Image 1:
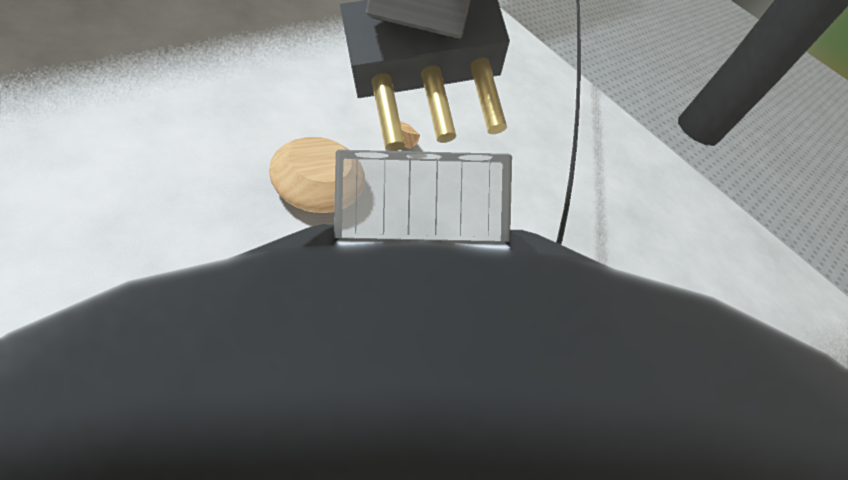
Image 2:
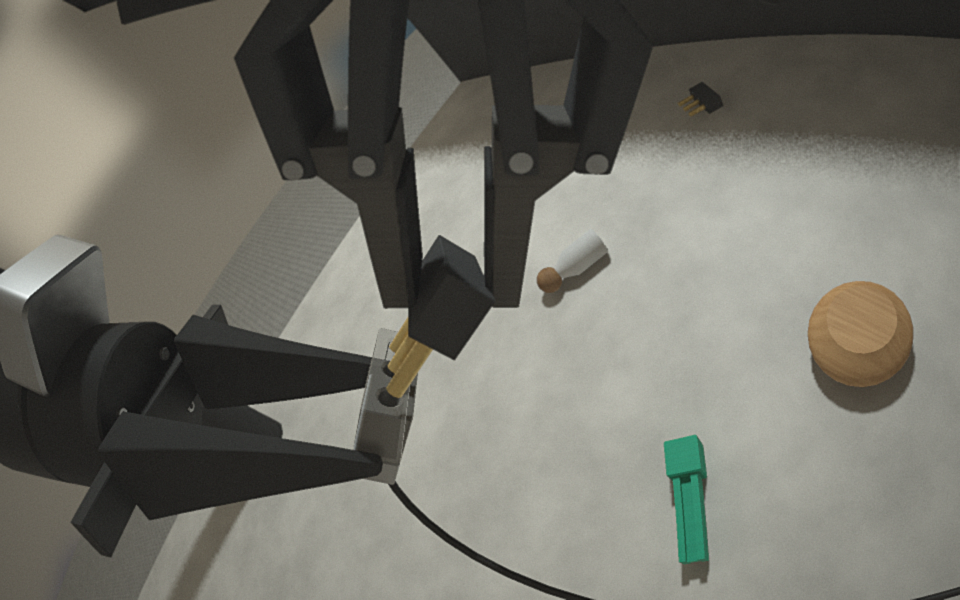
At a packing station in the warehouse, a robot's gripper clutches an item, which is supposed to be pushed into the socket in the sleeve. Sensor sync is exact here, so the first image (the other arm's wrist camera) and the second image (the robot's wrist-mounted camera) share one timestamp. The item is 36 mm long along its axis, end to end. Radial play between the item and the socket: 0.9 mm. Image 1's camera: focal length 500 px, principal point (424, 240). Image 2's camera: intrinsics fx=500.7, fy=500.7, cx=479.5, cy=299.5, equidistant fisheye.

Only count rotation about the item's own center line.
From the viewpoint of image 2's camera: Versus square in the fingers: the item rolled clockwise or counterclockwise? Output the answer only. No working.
counterclockwise
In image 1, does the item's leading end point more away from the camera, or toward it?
toward
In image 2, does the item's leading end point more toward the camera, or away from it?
away
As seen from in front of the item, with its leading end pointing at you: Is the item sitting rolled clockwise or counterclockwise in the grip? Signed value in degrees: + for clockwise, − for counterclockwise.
8.6
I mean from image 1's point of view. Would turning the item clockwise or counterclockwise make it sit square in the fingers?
counterclockwise
